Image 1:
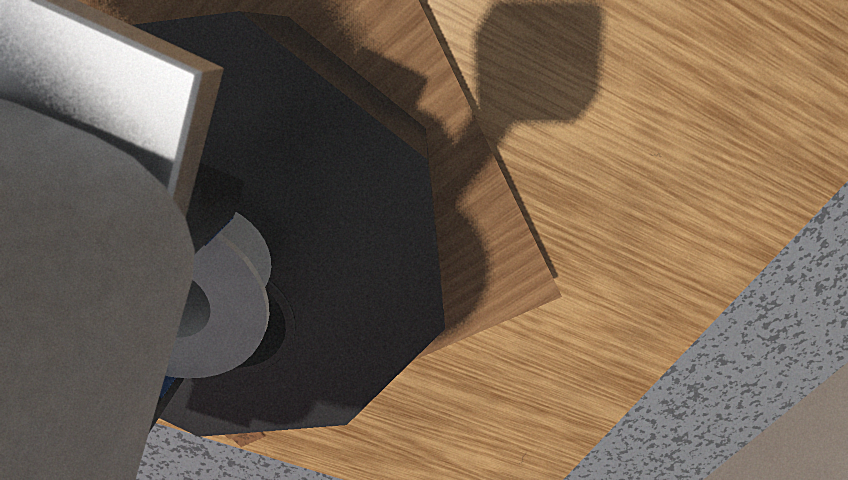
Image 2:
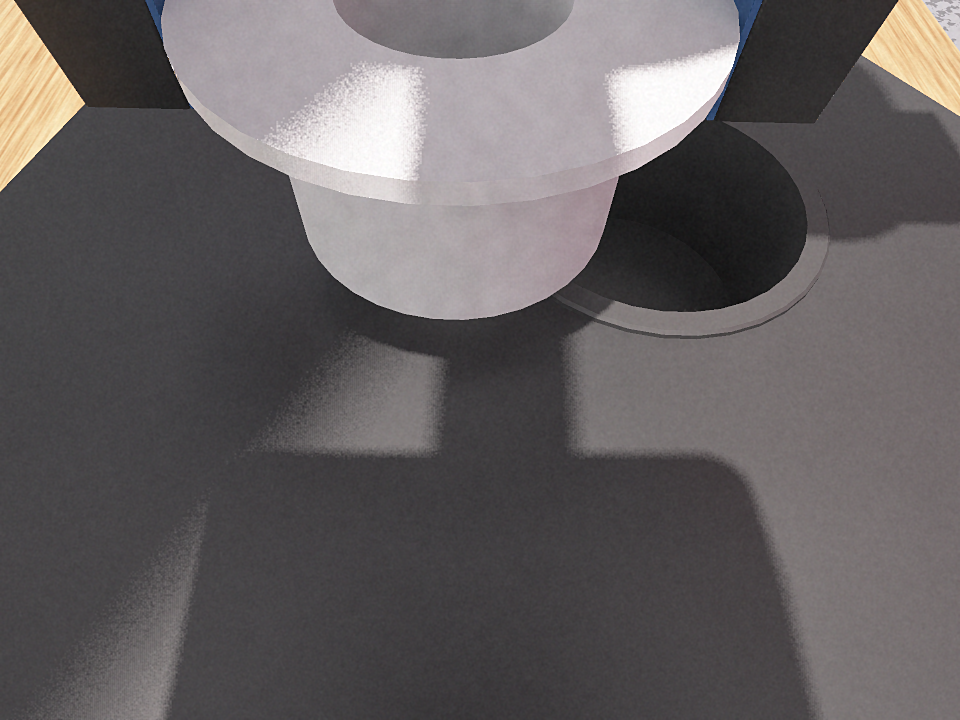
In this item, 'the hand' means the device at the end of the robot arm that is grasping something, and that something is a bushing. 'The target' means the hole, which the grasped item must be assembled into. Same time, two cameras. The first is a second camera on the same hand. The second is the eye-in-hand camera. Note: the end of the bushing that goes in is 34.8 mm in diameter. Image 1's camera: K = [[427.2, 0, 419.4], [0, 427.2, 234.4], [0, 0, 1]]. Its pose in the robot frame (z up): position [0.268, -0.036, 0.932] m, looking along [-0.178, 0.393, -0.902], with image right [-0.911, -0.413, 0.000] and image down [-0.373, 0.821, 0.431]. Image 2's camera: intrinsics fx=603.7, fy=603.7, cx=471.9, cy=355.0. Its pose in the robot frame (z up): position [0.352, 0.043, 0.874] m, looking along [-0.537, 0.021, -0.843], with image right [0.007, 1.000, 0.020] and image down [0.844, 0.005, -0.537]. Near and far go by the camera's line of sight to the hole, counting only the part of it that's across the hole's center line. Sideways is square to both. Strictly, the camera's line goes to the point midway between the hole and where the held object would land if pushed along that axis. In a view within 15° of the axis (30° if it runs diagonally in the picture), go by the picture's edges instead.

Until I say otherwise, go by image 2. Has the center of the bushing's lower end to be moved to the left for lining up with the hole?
No

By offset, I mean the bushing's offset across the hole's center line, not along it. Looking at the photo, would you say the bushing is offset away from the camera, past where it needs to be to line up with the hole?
No

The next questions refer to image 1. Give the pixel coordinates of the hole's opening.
(225, 321)

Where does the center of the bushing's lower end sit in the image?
(210, 257)

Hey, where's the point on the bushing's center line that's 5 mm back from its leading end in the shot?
(202, 266)

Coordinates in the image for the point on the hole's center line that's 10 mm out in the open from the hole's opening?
(211, 341)

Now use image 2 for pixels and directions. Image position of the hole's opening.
(654, 192)

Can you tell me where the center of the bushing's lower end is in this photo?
(455, 198)

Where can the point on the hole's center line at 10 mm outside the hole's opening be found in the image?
(677, 128)

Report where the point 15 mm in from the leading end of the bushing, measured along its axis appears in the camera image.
(454, 78)

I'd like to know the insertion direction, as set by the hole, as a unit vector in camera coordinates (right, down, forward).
[-0.02, 0.54, 0.84]

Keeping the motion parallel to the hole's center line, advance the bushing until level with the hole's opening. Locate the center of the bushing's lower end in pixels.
(455, 235)

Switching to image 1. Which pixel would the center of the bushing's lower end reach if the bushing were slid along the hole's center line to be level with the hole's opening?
(219, 247)
